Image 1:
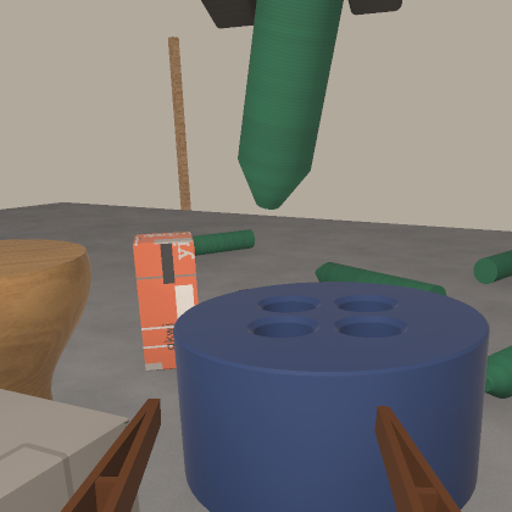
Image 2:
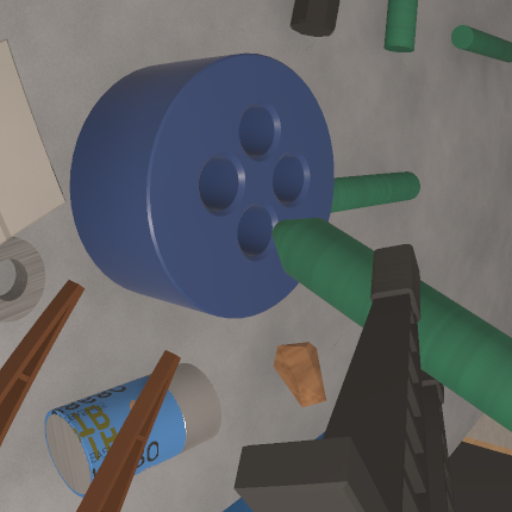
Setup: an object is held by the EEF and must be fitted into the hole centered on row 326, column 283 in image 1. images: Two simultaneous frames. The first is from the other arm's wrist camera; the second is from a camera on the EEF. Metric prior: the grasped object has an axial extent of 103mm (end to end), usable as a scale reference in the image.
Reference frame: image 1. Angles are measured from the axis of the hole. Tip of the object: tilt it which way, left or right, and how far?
10° to the right

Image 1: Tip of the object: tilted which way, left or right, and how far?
10° to the left

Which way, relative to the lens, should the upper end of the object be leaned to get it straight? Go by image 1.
Away from the lens

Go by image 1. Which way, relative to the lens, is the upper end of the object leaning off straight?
Toward the lens

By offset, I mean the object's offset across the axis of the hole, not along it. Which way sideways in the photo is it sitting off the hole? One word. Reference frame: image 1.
left

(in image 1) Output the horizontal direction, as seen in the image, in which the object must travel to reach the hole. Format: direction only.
right

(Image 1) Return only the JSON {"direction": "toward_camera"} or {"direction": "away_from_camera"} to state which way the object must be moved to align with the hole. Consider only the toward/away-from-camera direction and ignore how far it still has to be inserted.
{"direction": "away_from_camera"}
